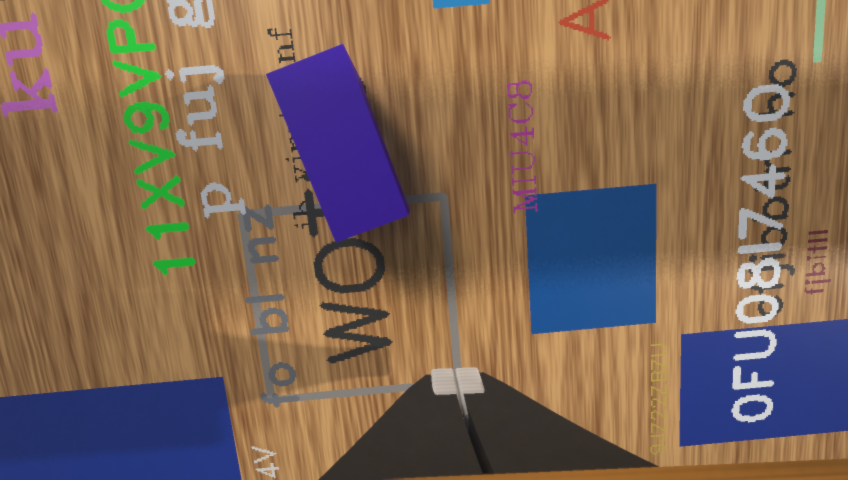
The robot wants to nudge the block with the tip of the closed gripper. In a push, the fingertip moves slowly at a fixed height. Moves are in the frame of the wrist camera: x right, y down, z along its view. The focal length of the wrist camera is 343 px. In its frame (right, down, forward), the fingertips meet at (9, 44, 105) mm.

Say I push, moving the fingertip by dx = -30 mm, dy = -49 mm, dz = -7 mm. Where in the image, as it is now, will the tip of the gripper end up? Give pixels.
(349, 222)

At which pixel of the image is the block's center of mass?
(348, 152)

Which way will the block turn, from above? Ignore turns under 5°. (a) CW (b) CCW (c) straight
a

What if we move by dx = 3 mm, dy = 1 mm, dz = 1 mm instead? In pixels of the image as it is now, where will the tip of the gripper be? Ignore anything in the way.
(465, 386)

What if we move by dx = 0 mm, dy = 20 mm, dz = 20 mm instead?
(449, 414)
